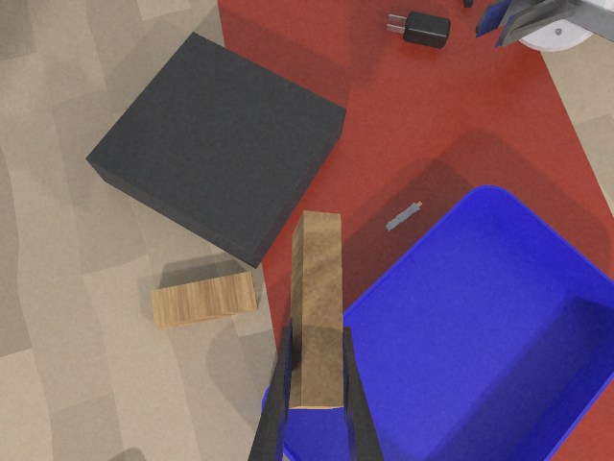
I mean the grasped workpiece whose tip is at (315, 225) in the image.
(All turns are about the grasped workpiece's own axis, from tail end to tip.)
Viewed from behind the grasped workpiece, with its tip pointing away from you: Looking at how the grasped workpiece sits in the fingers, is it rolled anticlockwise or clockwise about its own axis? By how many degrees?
12.7° clockwise
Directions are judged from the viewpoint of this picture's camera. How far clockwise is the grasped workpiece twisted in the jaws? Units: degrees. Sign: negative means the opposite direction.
12.7
